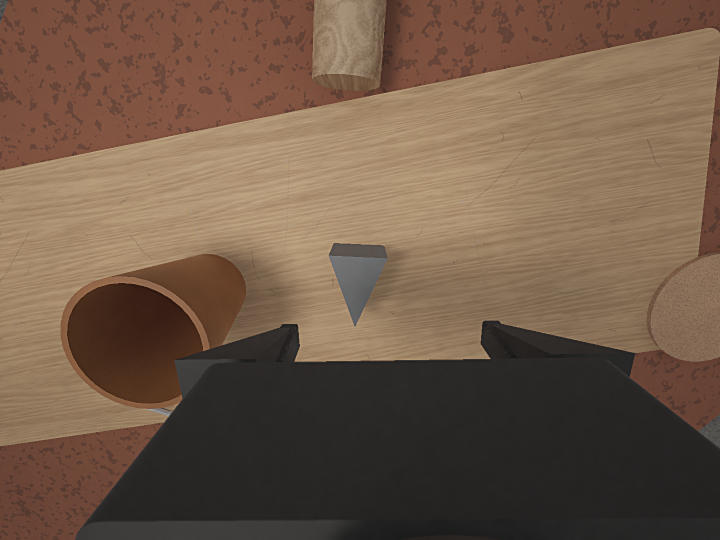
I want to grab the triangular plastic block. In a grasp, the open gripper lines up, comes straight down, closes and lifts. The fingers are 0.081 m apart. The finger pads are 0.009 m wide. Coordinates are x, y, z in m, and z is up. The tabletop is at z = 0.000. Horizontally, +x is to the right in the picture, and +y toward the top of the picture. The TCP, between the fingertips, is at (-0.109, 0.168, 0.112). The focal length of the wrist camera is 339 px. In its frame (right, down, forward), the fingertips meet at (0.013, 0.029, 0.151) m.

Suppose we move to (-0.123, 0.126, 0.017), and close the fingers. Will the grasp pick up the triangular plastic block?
No.

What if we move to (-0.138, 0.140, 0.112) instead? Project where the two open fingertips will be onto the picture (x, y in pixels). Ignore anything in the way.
(240, 389) and (411, 386)

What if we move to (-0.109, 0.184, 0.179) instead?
(245, 405) and (580, 401)

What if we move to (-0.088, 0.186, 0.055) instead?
(350, 263) and (488, 260)

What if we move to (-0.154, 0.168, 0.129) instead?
(178, 355) and (381, 352)
